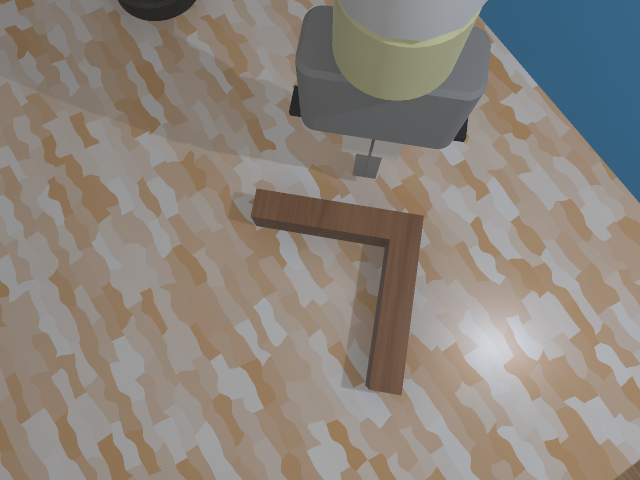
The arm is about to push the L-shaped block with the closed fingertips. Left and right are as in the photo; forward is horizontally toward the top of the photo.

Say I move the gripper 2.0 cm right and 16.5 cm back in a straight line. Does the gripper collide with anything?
Yes
